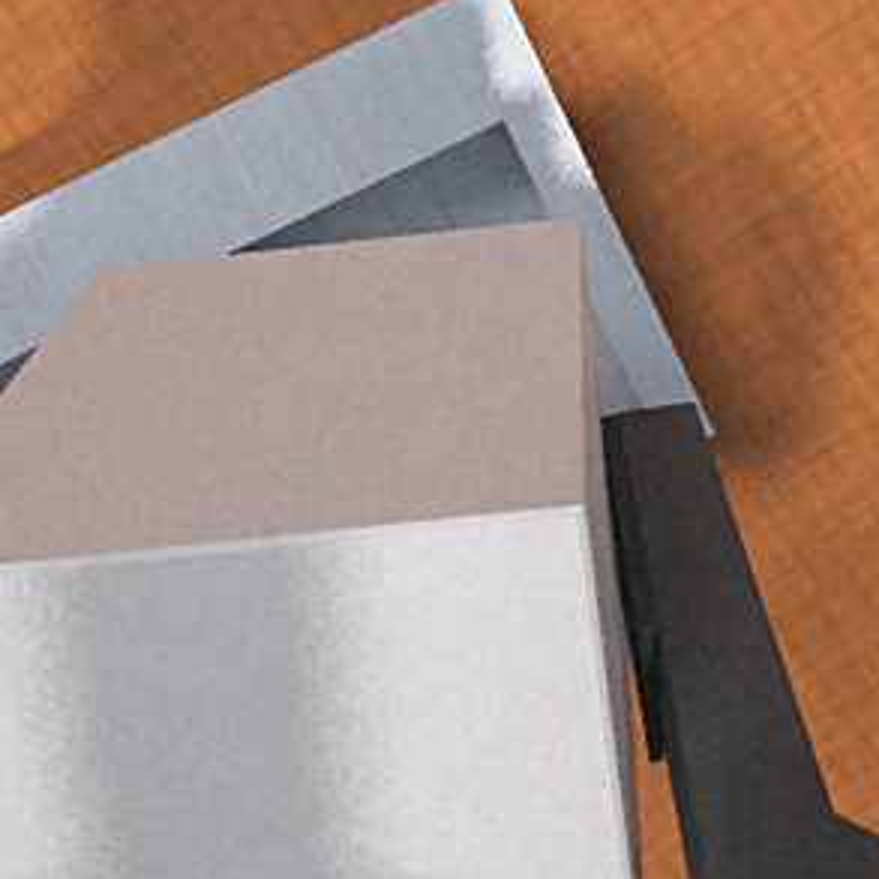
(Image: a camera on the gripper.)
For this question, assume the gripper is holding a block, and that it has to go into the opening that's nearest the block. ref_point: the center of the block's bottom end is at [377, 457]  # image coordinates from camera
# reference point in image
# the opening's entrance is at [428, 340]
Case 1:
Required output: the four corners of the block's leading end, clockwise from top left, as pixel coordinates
[100, 267], [579, 215], [628, 630], [197, 672]

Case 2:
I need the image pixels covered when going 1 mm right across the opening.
9.1

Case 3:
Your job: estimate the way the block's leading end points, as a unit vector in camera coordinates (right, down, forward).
[-0.01, -0.39, 0.92]

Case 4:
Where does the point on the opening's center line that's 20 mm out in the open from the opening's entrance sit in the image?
[423, 384]

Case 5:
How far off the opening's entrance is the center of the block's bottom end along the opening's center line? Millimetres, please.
Can't tell exactly from nearly end-on: probably 39 to 58 mm. A side view would settle it.

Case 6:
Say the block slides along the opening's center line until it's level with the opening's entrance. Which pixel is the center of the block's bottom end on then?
[402, 318]

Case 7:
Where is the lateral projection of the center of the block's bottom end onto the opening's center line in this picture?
[413, 488]

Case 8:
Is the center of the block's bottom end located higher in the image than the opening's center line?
yes

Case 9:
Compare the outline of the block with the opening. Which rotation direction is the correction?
Counterclockwise

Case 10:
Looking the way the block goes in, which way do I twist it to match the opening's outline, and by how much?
Counterclockwise, 19°

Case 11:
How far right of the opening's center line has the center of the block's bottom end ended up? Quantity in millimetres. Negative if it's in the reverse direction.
-3

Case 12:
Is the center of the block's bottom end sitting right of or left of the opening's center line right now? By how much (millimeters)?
left, 3 mm

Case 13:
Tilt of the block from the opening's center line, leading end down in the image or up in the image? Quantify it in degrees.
up, 10°

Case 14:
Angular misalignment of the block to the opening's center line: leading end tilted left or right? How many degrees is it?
right, 4°

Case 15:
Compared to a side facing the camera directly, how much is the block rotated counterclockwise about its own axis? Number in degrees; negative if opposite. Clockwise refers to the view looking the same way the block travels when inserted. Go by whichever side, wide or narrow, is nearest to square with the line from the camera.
21
